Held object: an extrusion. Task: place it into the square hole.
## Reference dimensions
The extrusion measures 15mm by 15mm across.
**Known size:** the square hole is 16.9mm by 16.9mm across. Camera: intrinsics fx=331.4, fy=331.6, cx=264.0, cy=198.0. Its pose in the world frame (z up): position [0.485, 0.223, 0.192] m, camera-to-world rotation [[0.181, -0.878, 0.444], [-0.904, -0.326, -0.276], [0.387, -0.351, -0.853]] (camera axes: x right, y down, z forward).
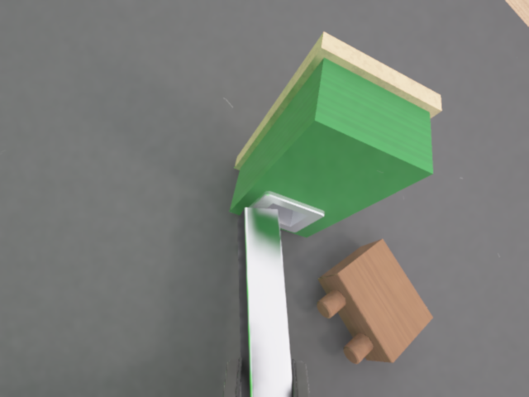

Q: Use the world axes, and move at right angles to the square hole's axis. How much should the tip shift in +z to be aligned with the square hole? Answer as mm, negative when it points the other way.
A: 1.4
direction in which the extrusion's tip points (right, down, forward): [-0.06, -0.90, 0.43]

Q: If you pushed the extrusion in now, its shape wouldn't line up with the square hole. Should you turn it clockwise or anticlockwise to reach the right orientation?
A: Turn it clockwise.

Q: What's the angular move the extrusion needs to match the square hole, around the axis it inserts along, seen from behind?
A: 7 degrees clockwise
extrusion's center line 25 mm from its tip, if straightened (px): (245,271)

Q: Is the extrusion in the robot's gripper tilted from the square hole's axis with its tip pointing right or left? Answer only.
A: left

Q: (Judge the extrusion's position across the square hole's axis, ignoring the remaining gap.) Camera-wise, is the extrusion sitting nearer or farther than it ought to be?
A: nearer

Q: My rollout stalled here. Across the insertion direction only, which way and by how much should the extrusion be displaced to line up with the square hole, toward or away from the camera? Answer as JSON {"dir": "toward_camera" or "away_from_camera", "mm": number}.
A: {"dir": "away_from_camera", "mm": 2.3}
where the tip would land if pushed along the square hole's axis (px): (258,209)

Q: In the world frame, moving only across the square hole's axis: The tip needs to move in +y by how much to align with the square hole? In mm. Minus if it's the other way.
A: -10.8
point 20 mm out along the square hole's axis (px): (274,259)
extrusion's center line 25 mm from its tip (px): (260,273)

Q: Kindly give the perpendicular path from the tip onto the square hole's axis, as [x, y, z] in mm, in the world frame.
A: [0.0, -10.8, 1.4]
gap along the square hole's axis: 3.1 mm

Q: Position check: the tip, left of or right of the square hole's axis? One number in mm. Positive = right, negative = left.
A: -10.6

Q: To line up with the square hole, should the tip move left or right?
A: right
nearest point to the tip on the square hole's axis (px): (281,222)
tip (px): (257,215)

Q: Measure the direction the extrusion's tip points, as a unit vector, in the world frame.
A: [0.97, 0.22, -0.07]

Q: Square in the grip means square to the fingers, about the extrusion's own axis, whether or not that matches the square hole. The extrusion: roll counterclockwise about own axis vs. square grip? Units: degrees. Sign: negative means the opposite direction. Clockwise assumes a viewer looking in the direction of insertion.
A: -16
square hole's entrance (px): (282,215)
